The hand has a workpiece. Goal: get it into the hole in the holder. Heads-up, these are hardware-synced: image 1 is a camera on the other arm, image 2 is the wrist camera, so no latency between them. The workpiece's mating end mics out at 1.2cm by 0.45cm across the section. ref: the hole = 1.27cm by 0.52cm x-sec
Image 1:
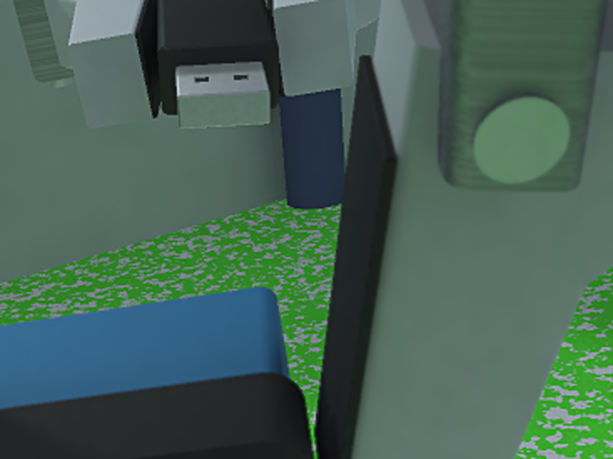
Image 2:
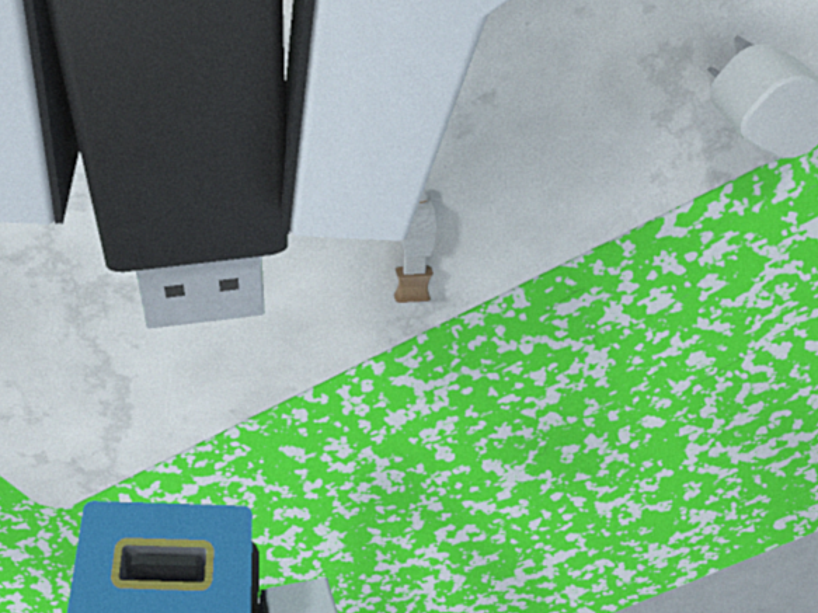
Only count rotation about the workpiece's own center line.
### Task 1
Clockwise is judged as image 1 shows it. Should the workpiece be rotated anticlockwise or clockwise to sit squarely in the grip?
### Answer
Anticlockwise

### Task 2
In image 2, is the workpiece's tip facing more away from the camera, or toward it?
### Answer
Away

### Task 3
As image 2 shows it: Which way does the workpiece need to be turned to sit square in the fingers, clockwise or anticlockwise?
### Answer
Clockwise

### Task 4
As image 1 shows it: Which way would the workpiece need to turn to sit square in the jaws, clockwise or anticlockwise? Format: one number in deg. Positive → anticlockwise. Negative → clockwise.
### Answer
7.8
